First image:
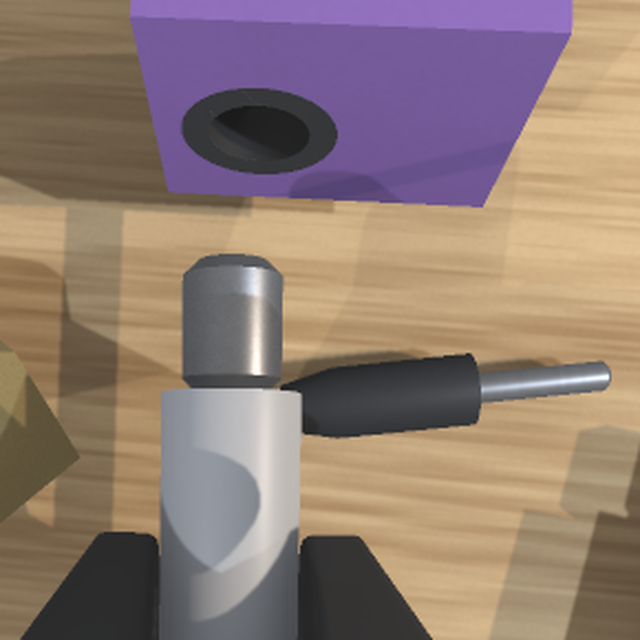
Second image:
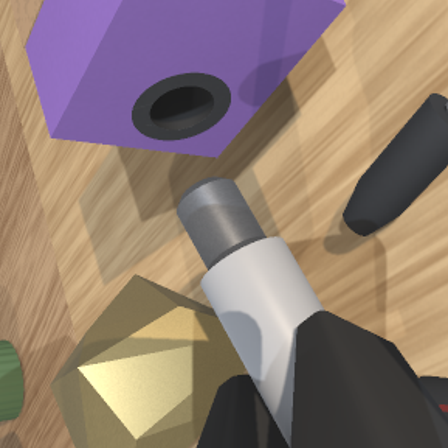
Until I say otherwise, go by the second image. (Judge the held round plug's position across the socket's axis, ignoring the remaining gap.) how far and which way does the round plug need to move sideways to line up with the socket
1.4 mm right

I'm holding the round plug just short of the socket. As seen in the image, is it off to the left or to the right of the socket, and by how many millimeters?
To the left, 1.4 mm

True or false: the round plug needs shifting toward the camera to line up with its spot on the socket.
True

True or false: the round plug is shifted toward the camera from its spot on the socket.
False

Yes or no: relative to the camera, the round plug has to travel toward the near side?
Yes

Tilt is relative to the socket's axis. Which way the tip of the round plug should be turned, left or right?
It should be turned to the right.

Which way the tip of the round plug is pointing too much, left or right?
It points too much to the left.

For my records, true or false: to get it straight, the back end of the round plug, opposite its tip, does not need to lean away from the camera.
True

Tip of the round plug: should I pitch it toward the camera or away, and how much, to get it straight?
Away, 4.7°

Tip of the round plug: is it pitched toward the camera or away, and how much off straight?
Toward, 4.7°
